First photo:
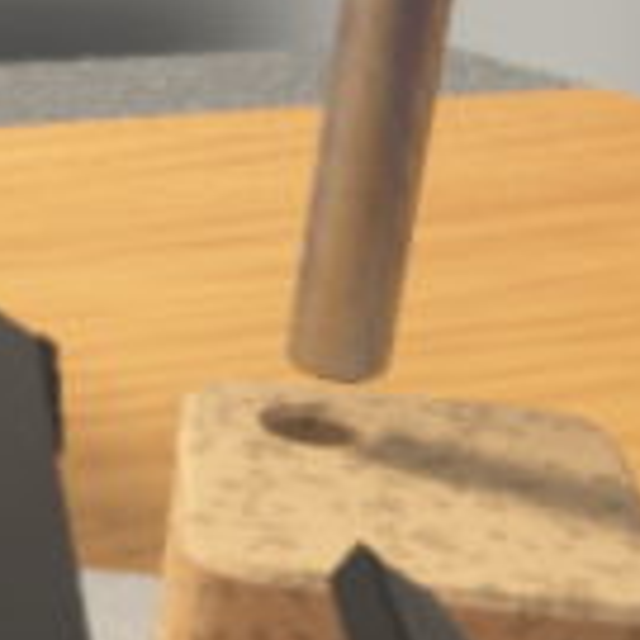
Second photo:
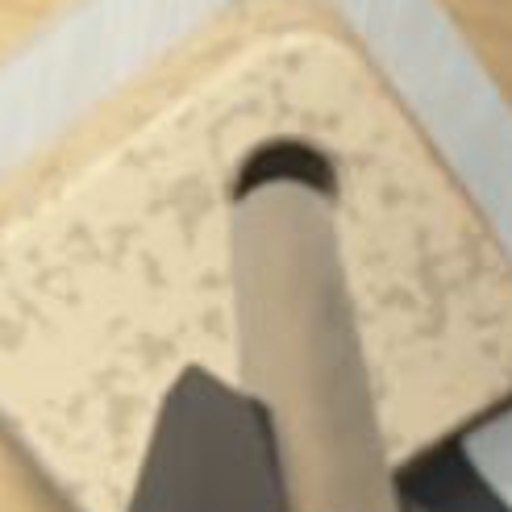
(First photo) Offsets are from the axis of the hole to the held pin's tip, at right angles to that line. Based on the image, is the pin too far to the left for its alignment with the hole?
No
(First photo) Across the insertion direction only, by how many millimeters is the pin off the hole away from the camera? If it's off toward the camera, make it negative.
-1.9 mm
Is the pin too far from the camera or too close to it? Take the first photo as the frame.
Too close to the camera, by 1.9 mm.
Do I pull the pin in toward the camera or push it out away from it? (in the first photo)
Push it out away from the camera, 1.9 mm.
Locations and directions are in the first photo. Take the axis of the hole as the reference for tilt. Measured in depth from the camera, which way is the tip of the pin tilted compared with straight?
Away from the camera
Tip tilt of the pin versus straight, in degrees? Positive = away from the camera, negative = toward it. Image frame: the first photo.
+2°
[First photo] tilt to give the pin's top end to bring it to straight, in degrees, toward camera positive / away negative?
-2°
